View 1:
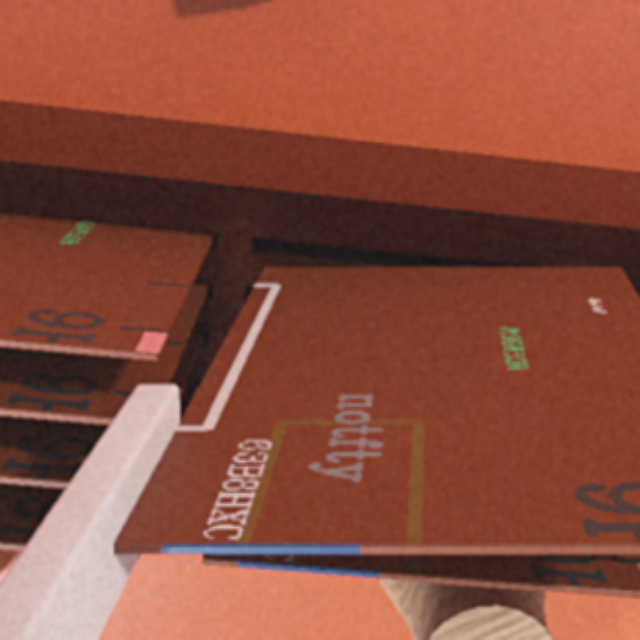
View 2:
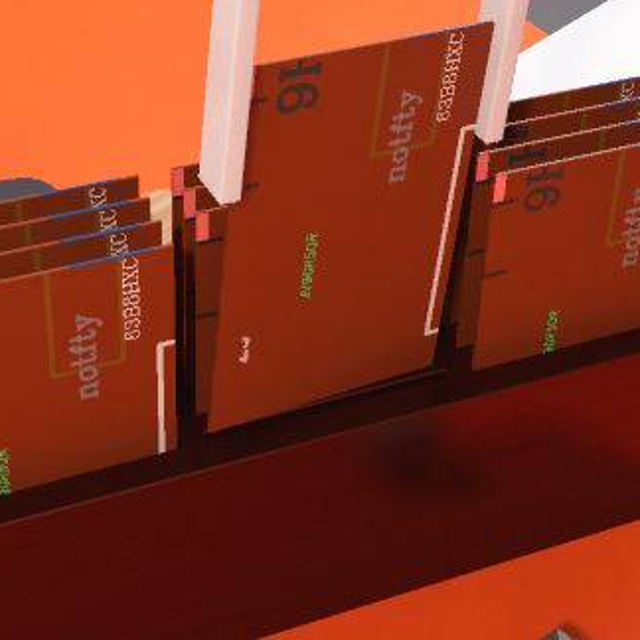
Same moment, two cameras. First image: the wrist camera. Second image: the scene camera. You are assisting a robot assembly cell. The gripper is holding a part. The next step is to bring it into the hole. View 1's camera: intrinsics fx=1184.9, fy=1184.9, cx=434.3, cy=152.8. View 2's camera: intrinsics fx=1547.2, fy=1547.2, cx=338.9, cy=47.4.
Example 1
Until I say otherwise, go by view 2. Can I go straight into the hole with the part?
Not yet. Swing the part's tail end 4° left, pivoting on its leading end. Roll it 7° clockwise, as seen from its tail end. Move the part 1 mm right. Then push it straight in.
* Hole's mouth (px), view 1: x=433, y=264
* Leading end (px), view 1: x=442, y=270
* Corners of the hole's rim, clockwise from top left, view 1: x=255, y=239, x=608, y=276, x=606, y=289, x=253, y=253
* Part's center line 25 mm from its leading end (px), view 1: x=444, y=320
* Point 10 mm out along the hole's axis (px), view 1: x=438, y=282
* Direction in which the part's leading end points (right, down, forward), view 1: [0.00, -0.16, 0.99]
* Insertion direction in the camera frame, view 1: [-0.07, -0.17, 0.98]
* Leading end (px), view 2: x=323, y=396
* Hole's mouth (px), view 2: x=329, y=403
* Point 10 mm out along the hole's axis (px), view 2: x=331, y=368
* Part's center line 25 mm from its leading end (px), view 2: x=337, y=303
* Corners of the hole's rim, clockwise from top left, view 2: x=204, y=432, x=443, y=369, x=447, y=376, x=207, y=439
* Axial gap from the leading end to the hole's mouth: 2 mm
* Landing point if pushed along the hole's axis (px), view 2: x=323, y=404
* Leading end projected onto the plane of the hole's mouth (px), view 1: x=441, y=266
